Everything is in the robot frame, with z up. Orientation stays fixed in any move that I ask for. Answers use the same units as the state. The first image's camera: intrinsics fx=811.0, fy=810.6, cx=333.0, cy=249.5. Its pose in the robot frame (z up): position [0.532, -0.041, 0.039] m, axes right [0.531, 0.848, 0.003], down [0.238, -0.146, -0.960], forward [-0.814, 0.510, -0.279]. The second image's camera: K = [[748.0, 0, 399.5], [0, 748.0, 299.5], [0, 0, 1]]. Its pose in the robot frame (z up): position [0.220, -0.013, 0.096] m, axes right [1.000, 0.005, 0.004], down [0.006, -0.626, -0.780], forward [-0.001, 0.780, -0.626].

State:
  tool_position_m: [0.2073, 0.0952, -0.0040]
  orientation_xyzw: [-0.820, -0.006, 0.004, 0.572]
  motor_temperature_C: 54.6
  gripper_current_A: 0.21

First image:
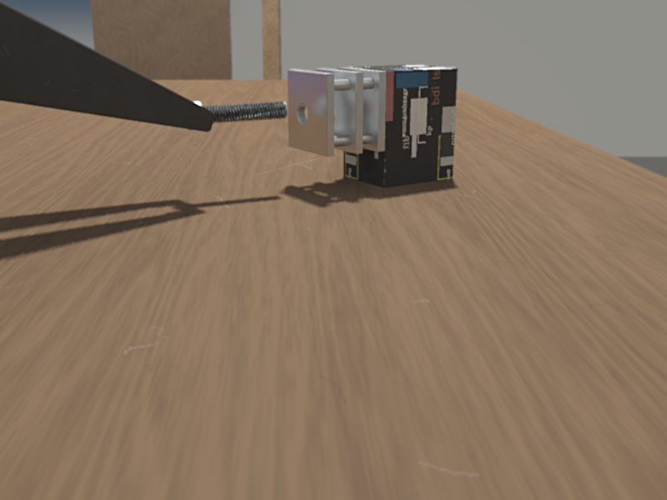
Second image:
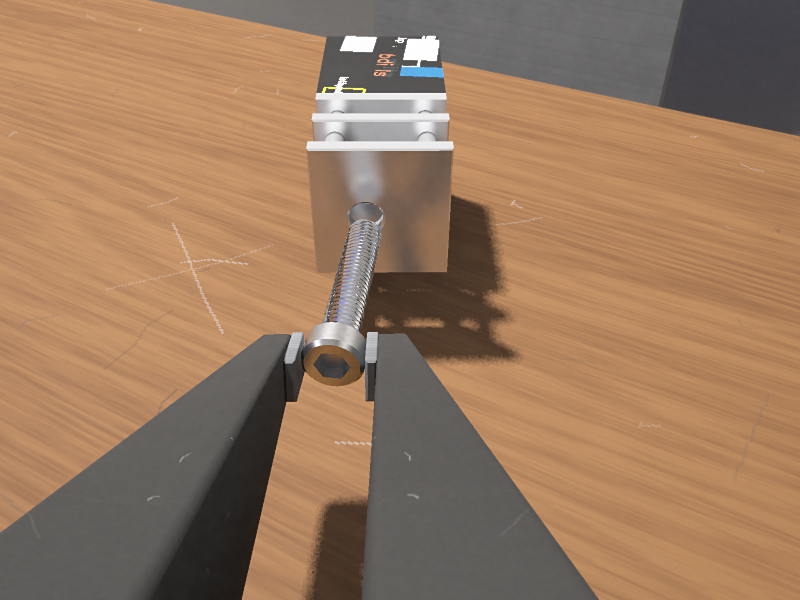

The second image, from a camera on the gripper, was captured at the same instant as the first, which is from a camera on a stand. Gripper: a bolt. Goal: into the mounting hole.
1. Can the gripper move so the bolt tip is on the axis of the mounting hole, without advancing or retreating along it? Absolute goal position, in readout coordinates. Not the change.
[0.2071, 0.0952, -0.0062]
